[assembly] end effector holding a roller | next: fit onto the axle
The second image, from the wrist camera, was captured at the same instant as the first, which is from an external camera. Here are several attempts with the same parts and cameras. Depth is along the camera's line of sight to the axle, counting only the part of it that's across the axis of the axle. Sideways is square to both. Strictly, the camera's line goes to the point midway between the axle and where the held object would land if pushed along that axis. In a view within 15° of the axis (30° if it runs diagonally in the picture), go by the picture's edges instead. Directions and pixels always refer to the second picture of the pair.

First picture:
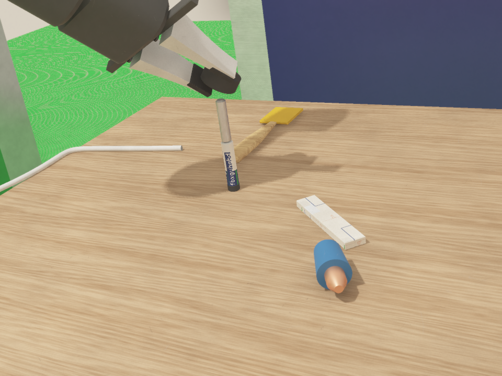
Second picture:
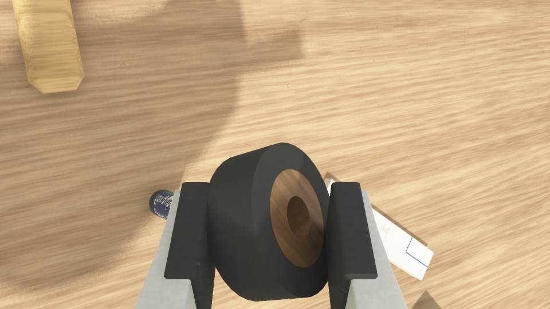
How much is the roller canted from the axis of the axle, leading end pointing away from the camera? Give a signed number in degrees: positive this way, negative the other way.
-20

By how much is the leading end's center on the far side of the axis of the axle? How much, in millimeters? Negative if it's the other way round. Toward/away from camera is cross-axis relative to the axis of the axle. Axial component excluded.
-7.0
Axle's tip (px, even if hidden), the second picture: (253, 243)
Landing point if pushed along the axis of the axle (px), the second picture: (231, 219)
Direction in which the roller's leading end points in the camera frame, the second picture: [-0.81, 0.23, 0.54]

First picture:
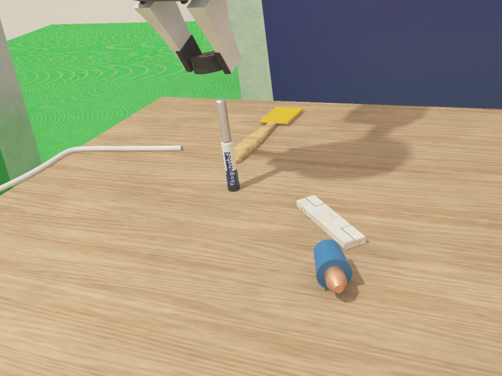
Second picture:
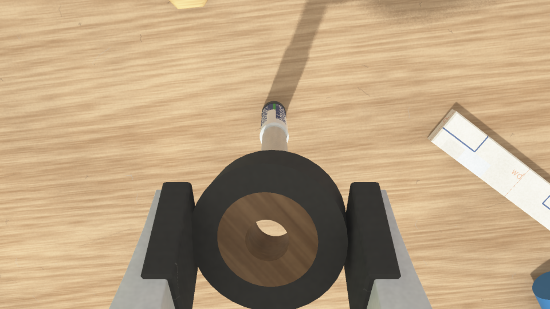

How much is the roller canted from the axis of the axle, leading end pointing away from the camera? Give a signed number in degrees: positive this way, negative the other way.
3

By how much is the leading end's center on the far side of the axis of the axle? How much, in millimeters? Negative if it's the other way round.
2.4
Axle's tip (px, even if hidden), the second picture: (274, 169)
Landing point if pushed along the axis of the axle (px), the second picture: (274, 178)
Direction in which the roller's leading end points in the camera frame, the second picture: [0.13, -0.24, 0.96]
